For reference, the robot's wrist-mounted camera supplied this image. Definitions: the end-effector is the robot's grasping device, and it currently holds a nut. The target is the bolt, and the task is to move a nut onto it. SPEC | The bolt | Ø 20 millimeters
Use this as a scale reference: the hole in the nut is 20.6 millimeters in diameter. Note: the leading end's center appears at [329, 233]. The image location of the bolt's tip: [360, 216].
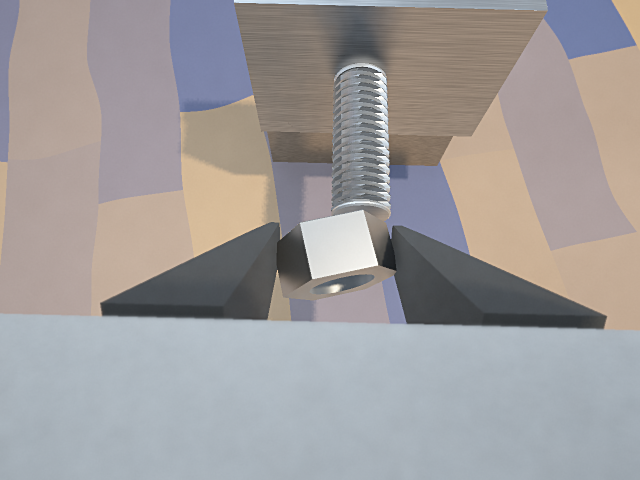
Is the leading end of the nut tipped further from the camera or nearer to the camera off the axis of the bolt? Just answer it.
Nearer

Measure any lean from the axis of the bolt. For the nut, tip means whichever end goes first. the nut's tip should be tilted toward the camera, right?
no

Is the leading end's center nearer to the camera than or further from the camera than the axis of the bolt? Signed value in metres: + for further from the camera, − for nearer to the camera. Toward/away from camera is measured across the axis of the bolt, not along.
-0.0011

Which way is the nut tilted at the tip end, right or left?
Left

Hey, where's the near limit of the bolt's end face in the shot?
[362, 205]

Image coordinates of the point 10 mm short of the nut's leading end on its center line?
[337, 263]

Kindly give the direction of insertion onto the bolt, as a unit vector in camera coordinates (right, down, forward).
[0.02, -0.95, 0.32]

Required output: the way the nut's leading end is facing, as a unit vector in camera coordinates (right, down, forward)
[-0.22, -0.93, 0.30]

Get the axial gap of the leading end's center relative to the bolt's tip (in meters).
0.0064 m

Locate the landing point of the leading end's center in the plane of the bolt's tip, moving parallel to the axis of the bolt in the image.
[330, 214]

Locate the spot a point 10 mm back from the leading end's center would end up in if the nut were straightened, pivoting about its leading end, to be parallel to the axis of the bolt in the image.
[329, 263]
